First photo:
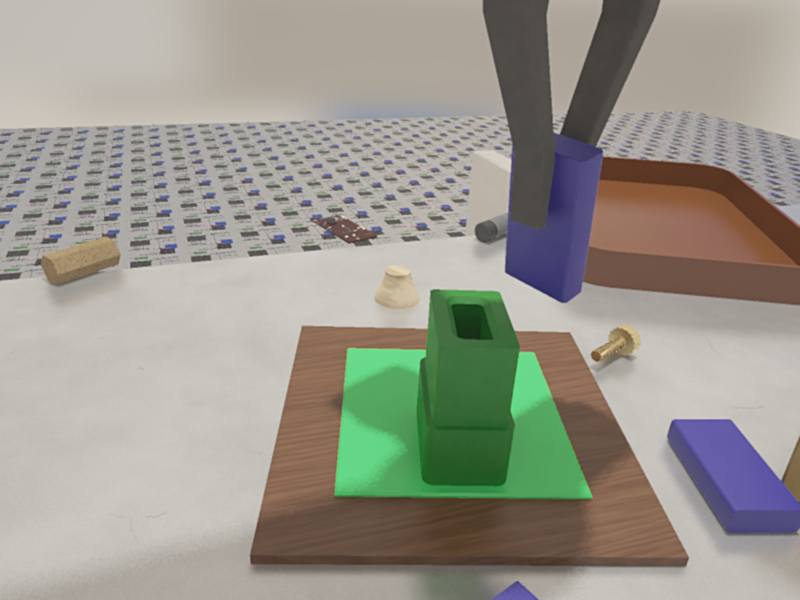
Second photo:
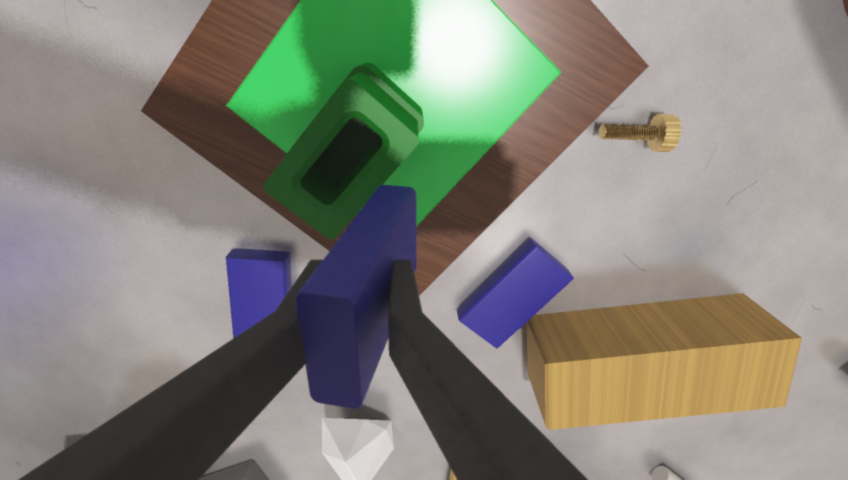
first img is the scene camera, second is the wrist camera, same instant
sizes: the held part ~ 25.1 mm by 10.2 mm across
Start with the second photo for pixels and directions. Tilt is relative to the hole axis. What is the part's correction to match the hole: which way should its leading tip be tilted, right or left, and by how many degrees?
Left, 10 degrees

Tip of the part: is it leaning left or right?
Right.
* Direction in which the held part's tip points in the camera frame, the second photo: [0.19, -0.45, 0.87]
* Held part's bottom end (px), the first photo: (541, 281)
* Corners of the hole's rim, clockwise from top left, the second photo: (353, 114), (385, 142), (327, 210), (295, 185)
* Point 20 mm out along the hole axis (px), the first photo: (477, 261)

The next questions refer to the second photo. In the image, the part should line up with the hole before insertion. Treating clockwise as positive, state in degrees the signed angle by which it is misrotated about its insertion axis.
-41°

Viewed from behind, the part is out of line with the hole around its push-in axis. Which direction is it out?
Counterclockwise
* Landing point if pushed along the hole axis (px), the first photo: (536, 318)
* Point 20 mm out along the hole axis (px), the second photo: (327, 185)

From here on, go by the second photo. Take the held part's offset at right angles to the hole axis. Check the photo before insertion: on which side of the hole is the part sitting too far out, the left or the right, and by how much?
The right, 19.9 mm

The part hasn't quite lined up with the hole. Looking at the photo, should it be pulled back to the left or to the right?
It should be pulled back to the left.
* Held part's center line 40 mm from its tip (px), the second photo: (346, 325)
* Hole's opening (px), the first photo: (471, 316)

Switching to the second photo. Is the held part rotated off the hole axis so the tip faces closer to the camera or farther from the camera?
Closer
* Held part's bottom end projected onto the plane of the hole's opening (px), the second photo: (399, 212)

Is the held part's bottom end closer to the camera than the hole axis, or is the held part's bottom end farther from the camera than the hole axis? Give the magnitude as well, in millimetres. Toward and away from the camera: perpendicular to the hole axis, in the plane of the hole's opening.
Farther, 8.4 mm
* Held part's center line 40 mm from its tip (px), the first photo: (553, 169)
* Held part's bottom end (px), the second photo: (397, 229)
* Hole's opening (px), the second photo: (339, 164)

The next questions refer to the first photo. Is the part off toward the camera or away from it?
away

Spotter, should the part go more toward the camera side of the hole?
Yes

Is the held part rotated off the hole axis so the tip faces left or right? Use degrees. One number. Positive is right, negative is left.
3

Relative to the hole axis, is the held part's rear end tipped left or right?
Left
